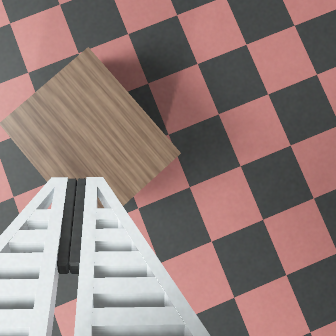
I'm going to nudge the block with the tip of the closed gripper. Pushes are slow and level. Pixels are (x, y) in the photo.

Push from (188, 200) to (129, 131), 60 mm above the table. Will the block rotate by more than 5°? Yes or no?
Yes
